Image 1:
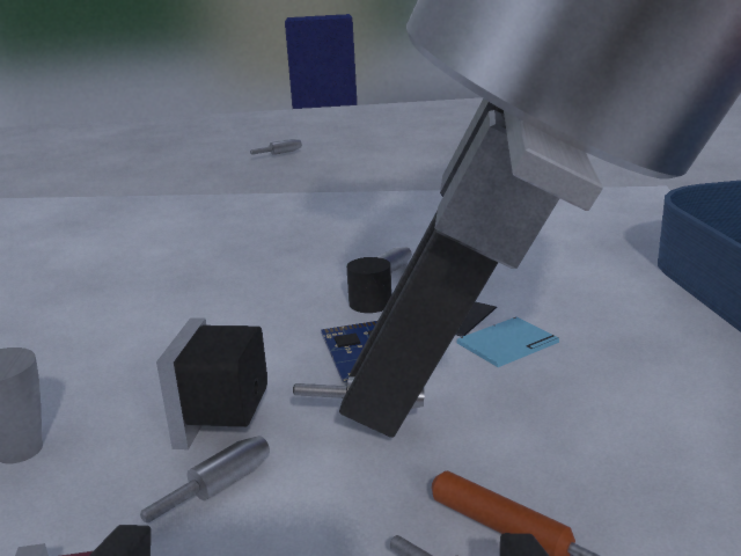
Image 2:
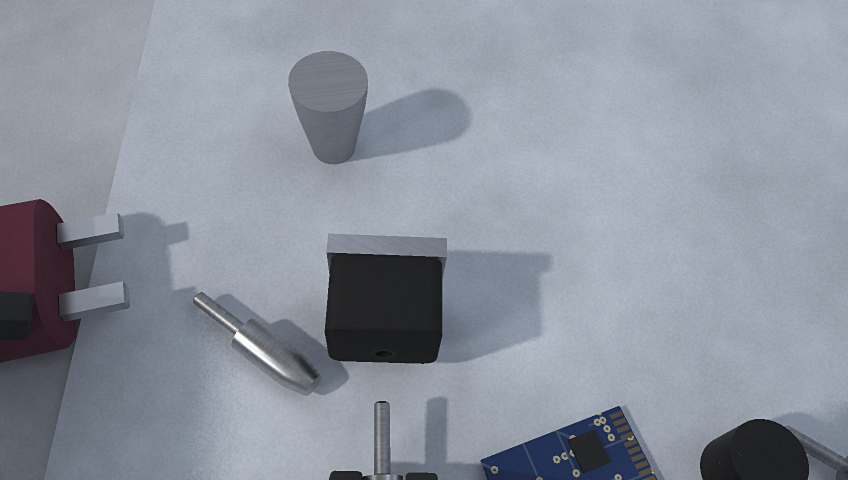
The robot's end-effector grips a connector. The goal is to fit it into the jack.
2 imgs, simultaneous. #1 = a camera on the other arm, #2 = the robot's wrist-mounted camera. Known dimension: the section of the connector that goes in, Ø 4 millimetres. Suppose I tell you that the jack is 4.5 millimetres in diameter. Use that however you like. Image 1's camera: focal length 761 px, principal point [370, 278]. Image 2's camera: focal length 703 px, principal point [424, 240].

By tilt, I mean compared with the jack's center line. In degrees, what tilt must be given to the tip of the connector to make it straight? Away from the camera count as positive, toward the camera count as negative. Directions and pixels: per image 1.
+4°
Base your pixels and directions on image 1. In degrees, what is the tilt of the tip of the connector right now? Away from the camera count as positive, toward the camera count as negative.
-4°
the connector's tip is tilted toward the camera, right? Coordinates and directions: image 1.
yes
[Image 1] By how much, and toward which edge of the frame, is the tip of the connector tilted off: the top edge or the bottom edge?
2° toward the top edge
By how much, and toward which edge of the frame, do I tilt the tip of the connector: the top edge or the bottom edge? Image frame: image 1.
2° toward the bottom edge
